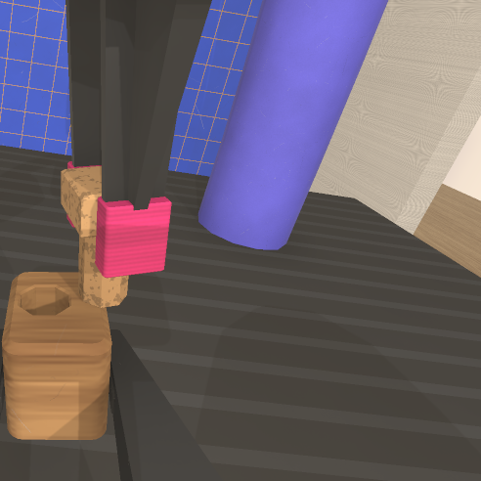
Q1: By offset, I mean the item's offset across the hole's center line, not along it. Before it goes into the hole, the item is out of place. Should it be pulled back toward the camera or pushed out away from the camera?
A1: Pulled back

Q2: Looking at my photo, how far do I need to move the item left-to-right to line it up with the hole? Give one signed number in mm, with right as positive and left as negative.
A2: -18.9 mm
